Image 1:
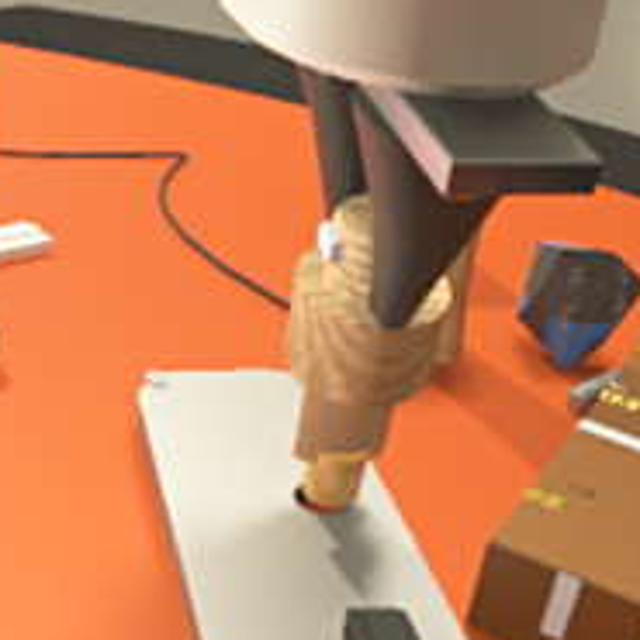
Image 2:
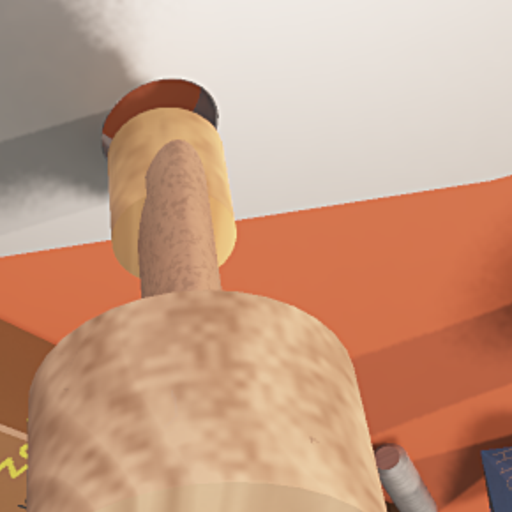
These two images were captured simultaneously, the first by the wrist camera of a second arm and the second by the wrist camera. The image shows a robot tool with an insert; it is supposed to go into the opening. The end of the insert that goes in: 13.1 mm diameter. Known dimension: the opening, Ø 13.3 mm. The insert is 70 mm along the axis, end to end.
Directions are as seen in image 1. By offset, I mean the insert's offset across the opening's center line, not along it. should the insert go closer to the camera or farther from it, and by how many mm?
closer to the camera, 0.6 mm

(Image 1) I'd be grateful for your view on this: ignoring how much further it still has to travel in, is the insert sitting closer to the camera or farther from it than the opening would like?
farther

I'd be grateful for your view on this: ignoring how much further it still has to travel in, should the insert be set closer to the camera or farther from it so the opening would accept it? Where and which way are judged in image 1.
closer

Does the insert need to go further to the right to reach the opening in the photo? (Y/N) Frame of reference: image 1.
N

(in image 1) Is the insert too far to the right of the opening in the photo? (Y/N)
Y

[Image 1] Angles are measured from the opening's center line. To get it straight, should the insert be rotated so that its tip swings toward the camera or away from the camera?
Toward the camera

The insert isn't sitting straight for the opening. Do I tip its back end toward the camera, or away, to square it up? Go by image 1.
Away

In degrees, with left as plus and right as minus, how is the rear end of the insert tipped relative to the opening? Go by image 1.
-2°

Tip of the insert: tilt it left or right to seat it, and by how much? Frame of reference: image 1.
Right by 2°

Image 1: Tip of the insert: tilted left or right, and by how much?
Left by 2°
